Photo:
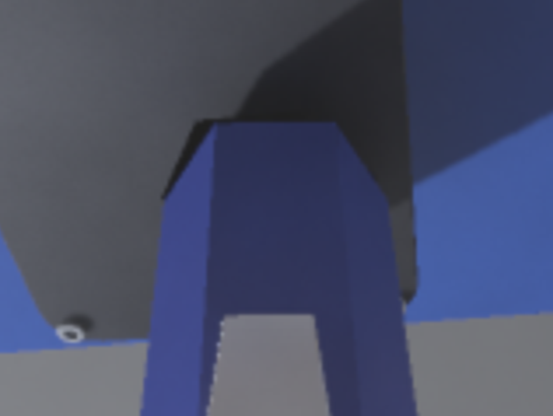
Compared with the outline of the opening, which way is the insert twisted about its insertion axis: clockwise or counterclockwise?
It's twisted clockwise.
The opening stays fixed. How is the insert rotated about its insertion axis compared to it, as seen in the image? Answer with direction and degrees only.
clockwise 8 degrees
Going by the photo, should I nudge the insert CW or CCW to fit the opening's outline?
Nudge it 8° CCW.
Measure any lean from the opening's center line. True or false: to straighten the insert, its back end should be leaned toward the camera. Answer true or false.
false
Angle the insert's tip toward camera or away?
toward
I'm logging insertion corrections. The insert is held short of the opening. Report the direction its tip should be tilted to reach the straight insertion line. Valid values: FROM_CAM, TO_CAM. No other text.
TO_CAM
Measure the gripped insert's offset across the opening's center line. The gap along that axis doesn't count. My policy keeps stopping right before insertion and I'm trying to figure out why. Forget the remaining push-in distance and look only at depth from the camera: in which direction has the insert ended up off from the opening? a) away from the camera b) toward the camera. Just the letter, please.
b
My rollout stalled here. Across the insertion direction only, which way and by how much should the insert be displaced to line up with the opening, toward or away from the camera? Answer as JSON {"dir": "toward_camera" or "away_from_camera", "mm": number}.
{"dir": "away_from_camera", "mm": 2.9}
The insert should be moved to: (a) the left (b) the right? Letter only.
a
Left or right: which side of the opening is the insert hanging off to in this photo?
right
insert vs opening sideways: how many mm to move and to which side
1.5 mm, left
